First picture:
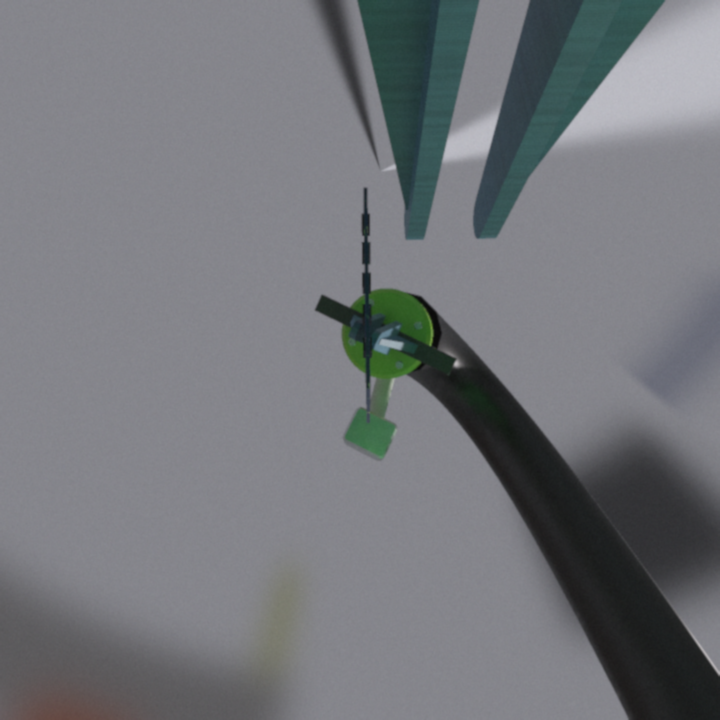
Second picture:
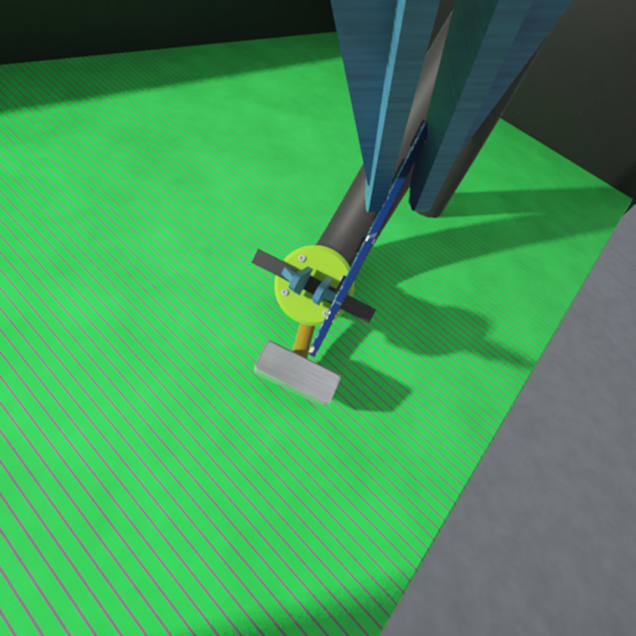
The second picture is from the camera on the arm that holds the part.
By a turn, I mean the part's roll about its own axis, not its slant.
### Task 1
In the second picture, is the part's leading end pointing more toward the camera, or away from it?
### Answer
Away

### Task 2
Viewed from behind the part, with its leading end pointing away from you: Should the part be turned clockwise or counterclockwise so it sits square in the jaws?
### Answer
Counterclockwise

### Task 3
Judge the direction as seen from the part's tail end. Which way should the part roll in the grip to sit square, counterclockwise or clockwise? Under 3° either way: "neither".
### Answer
Counterclockwise

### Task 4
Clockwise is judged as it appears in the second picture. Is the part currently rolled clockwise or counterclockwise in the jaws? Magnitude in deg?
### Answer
28° clockwise

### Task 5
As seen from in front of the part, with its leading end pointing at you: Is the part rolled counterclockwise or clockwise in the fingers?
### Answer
Counterclockwise
